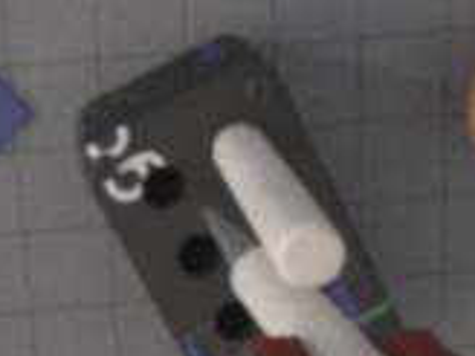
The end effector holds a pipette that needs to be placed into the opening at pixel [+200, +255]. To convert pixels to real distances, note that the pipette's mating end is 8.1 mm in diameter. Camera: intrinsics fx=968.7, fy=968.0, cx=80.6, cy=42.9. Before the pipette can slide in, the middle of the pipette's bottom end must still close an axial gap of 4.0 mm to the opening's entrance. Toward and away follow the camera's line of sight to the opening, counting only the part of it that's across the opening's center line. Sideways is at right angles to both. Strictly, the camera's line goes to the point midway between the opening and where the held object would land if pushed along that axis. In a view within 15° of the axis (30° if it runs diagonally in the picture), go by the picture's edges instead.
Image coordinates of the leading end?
(206, 209)
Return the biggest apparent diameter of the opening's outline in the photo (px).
46
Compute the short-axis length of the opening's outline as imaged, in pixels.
42
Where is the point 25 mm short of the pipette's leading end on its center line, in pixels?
(248, 258)
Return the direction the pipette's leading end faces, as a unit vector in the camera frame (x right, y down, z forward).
[-0.19, -0.21, 0.96]
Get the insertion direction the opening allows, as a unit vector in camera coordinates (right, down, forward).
[-0.06, -0.22, 0.97]
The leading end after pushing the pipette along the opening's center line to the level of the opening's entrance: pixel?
(202, 201)
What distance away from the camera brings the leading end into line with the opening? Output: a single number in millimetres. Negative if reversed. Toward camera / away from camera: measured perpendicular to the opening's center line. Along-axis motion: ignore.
11.3
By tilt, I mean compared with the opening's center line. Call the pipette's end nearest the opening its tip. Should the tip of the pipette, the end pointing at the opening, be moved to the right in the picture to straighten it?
Yes
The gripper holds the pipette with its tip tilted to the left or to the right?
The tip is tilted to the left.
